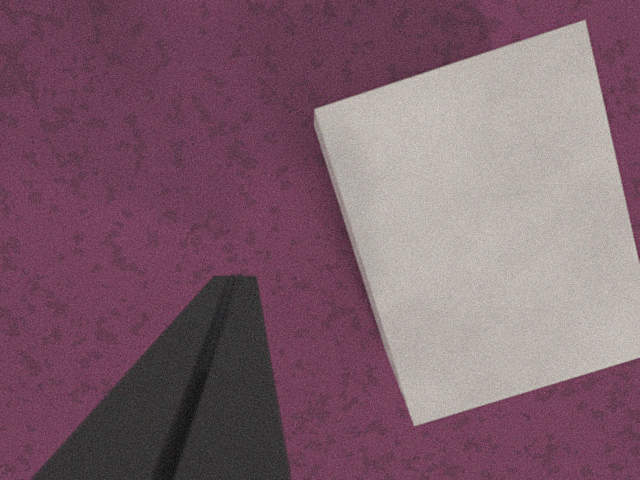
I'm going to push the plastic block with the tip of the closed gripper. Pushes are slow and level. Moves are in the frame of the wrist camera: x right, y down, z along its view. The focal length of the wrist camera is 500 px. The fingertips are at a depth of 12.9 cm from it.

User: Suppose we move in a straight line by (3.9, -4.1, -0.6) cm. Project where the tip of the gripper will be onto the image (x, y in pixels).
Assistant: (394, 136)

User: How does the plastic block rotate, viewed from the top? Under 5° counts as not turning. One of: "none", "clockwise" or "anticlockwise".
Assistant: clockwise
